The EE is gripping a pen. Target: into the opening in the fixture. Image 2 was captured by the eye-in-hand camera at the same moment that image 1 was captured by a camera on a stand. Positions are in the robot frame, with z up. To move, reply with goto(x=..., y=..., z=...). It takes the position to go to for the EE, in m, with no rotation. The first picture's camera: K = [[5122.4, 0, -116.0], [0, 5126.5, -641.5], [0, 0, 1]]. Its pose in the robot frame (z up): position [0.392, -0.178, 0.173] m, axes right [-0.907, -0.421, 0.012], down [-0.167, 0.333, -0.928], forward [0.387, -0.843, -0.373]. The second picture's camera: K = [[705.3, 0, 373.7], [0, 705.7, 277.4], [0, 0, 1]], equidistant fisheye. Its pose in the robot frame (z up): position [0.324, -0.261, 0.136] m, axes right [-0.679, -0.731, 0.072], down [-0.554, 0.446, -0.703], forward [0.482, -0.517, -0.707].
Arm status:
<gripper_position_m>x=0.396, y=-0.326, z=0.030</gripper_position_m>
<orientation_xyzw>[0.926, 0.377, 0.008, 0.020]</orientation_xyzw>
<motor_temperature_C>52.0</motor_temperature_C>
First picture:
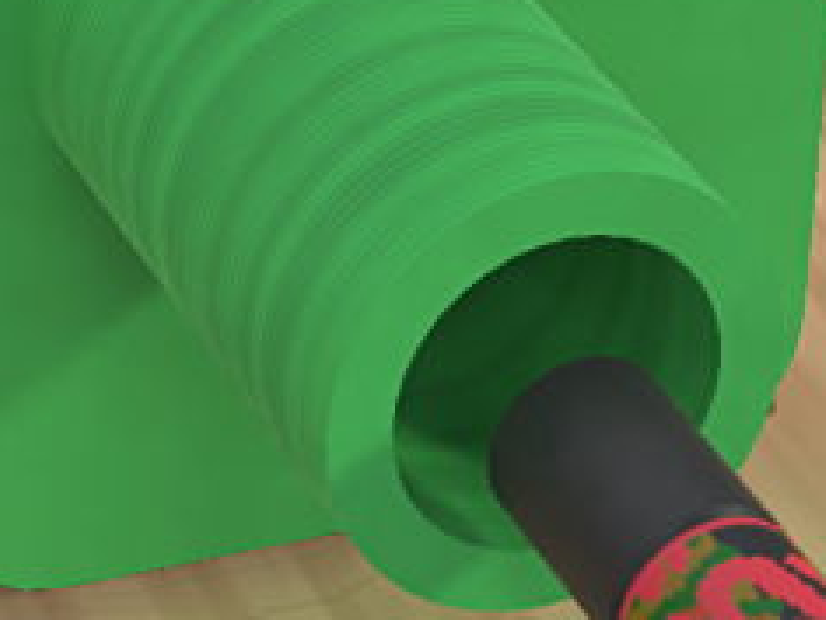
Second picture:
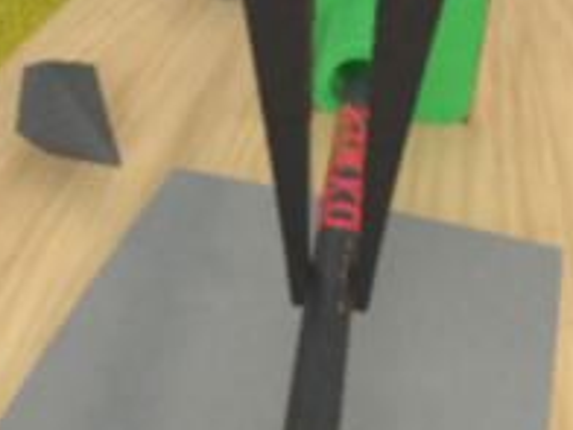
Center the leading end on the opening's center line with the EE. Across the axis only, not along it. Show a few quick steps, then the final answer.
Now at x=0.396, y=-0.326, z=0.030
Move by x=0.000, y=0.000, z=0.001
x: 0.396 + 0.000 = 0.396
y: -0.326 + 0.000 = -0.326
z: 0.030 + 0.001 = 0.031
Final answer: goto(x=0.396, y=-0.326, z=0.031)
